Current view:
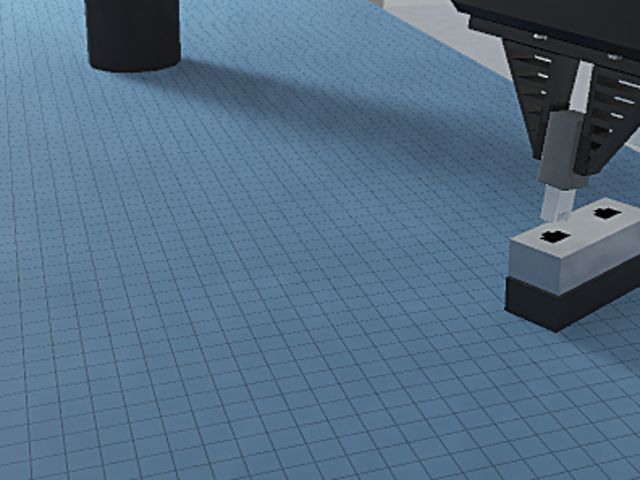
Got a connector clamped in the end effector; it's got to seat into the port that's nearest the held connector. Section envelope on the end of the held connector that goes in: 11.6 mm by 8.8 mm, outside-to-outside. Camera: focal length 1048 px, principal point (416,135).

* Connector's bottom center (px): (554,219)
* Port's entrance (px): (555,236)
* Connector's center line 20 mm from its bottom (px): (564,172)
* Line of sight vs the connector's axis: 73°
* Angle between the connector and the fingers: 0°
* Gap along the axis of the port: 8 mm
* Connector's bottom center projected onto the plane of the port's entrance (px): (553,237)
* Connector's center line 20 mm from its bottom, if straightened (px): (557,172)

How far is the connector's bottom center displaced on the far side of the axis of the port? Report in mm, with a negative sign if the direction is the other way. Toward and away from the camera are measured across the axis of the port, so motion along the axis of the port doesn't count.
-1

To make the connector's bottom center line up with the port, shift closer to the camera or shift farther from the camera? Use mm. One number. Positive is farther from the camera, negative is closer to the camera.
1

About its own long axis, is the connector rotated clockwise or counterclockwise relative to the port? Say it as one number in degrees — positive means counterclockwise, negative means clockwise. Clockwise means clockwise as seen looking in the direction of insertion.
1

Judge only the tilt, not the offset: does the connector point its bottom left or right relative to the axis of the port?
Left

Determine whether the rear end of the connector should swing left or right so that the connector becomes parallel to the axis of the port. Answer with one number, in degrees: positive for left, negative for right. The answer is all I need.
7

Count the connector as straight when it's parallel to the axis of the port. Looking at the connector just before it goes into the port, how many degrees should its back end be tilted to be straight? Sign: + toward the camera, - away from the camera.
+5°

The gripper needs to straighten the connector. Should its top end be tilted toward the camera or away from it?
toward
